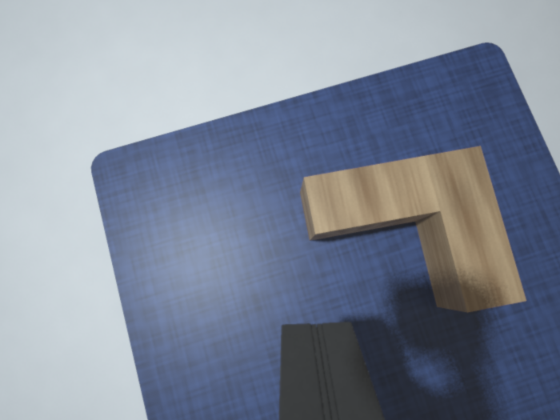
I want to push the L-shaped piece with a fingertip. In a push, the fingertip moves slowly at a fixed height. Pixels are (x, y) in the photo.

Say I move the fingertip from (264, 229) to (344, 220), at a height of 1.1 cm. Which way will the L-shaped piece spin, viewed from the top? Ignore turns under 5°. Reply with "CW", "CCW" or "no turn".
no turn
